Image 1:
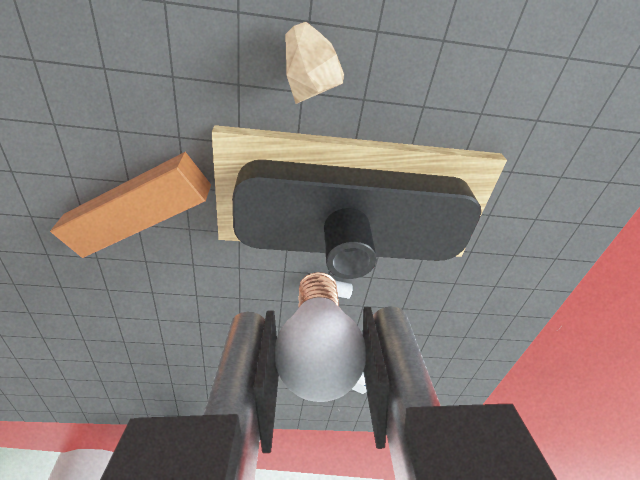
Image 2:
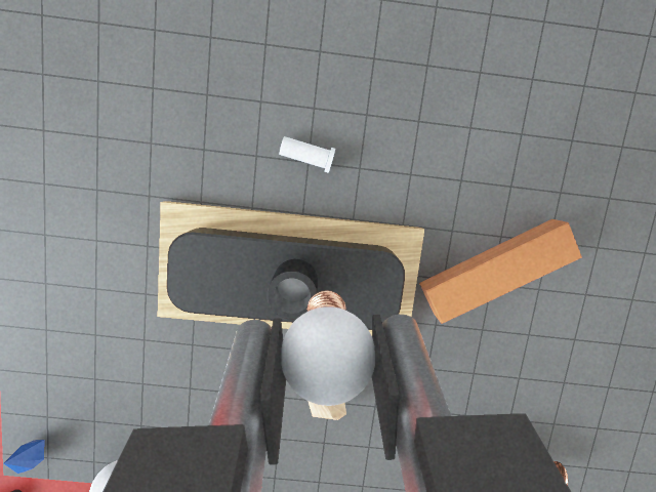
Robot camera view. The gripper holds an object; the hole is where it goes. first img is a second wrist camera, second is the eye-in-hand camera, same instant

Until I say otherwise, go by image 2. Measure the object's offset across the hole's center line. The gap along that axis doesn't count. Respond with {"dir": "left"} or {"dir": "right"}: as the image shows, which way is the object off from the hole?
{"dir": "right"}

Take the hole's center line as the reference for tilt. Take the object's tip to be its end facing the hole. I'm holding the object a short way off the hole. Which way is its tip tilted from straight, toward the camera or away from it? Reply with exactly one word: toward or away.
toward

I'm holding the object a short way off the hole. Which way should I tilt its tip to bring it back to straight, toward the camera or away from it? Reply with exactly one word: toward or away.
away

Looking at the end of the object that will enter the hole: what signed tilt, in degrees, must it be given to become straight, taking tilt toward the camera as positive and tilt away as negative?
-7°
